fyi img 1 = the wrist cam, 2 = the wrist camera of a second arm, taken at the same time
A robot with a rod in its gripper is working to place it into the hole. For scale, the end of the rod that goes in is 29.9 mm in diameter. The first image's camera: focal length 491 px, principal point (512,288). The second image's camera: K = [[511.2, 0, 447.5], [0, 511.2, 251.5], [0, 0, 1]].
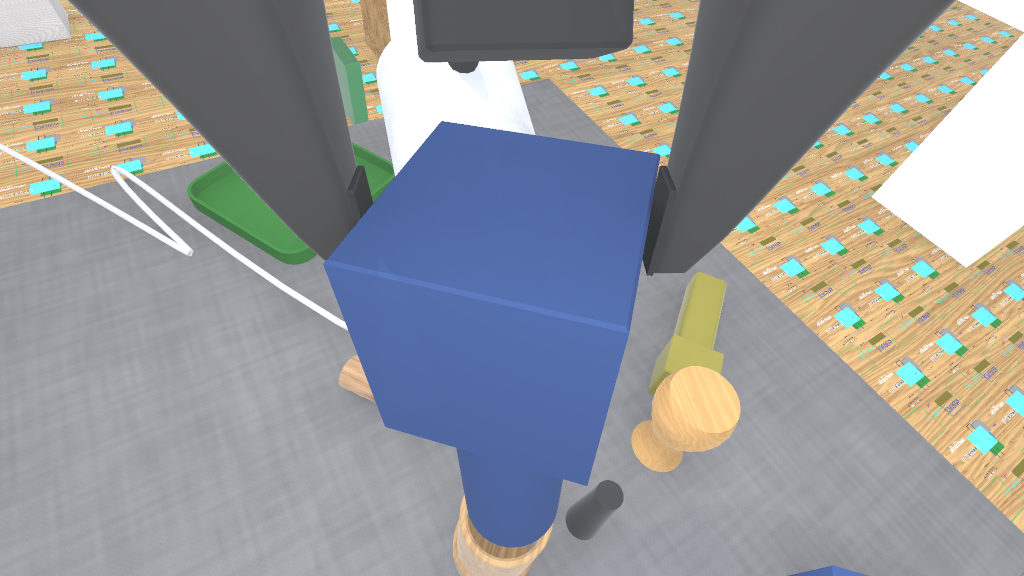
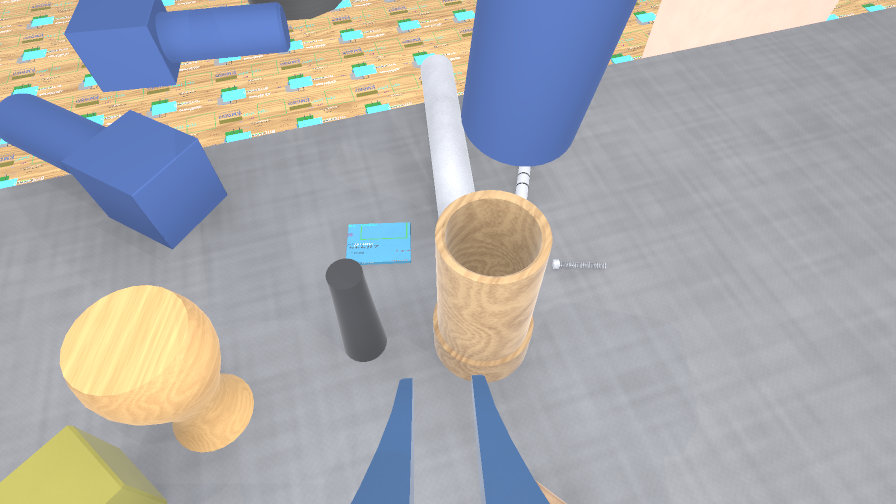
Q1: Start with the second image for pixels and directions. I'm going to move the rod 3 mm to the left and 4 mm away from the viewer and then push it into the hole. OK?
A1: No. That move goes the wrong way. Tilt the rod's top 5° to the left and 8° away from the viewer, pivoting on its lower end. Shift the rod 3 mm to the left and 4 mm toward the viewer. Then guide it straight in.
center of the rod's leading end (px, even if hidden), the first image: (512,500)
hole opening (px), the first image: (506,513)
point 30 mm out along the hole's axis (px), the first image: (515,494)
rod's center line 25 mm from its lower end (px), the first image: (512,467)
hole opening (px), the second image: (493,233)
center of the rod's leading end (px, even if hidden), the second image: (517,124)
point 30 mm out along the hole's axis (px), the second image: (501,167)
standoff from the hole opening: 42 mm
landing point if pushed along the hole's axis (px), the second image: (503,223)
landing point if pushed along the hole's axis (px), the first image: (501,526)

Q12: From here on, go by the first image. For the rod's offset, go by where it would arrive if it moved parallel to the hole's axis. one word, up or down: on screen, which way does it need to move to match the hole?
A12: up
